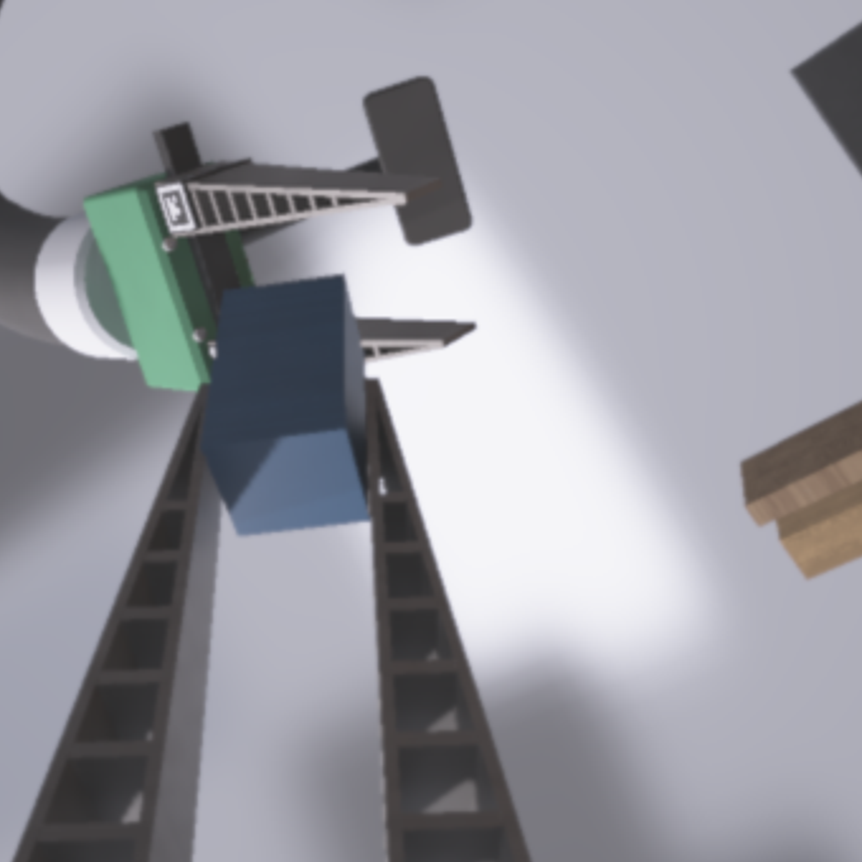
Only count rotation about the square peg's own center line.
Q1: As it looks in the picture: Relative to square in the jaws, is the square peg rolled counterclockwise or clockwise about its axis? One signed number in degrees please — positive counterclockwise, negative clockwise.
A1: 8

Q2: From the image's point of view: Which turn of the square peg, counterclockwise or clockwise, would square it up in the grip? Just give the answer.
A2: clockwise

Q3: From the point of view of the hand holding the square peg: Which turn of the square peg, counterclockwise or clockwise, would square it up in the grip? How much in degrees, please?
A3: 8° clockwise
